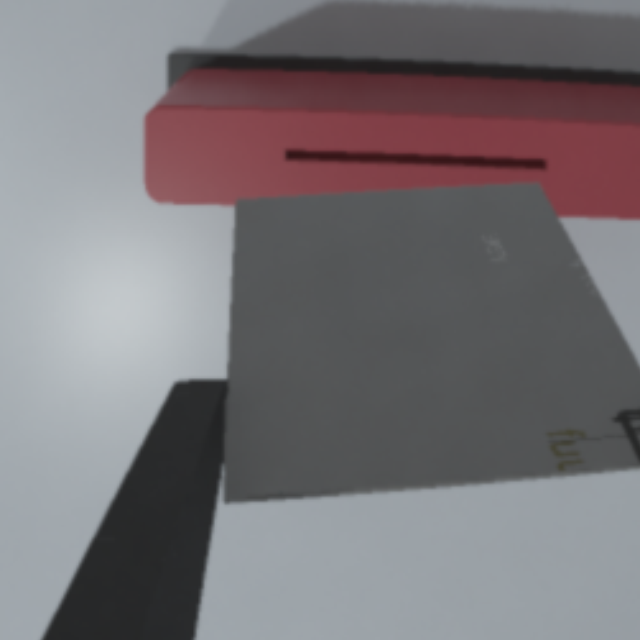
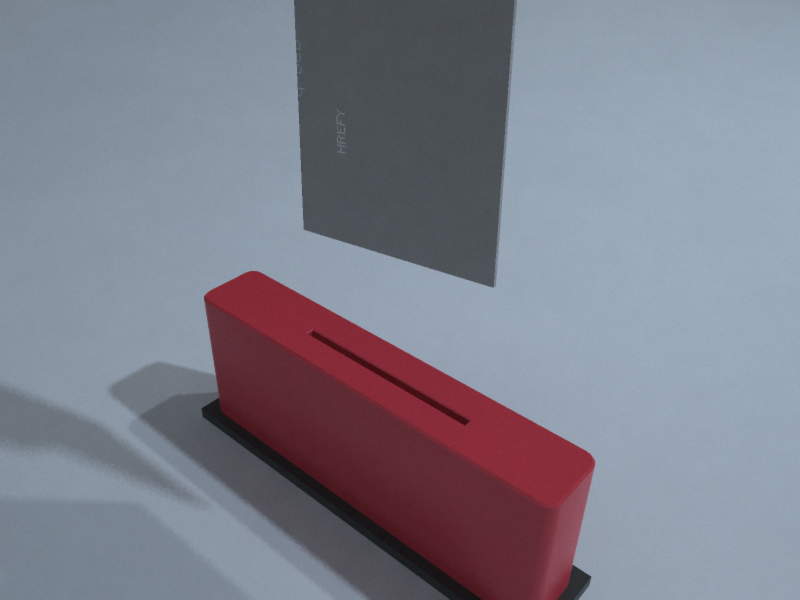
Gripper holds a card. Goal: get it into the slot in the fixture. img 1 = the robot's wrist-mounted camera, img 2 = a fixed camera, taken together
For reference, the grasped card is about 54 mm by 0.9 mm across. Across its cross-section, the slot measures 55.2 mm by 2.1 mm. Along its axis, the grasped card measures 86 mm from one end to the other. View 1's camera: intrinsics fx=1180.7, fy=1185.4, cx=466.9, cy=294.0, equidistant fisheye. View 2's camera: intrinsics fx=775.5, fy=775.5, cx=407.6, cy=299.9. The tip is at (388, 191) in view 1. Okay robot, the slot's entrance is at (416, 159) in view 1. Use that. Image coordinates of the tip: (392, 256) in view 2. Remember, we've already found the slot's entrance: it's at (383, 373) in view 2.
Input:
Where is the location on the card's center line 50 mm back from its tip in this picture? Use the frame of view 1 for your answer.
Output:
(423, 329)
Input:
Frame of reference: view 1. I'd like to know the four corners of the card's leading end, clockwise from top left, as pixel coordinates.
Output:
(243, 198), (531, 182), (530, 186), (243, 202)
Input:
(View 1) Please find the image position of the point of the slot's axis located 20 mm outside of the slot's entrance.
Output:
(418, 184)
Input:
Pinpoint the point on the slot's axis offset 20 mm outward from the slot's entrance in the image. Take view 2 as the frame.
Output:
(383, 311)
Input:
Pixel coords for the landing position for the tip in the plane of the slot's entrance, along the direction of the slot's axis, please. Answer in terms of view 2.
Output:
(390, 390)
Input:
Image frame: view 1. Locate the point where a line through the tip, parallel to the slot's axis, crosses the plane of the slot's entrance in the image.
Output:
(389, 140)
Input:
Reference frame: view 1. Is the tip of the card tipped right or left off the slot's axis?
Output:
Left
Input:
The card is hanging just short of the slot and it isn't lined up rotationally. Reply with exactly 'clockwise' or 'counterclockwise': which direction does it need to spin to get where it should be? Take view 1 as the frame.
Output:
clockwise
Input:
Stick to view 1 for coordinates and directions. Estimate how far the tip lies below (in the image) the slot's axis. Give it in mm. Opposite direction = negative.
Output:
-4.2
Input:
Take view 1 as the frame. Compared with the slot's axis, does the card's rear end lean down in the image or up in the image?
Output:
Down
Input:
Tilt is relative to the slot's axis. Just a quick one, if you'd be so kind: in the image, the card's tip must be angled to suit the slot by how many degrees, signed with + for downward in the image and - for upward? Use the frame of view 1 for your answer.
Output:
+7.0°
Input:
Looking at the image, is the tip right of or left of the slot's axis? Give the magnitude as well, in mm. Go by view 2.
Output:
Right, 1.9 mm
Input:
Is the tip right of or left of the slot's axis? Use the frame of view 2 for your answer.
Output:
Right
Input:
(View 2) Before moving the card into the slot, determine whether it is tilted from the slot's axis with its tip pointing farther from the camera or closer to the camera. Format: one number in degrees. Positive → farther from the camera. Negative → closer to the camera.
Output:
-9.0
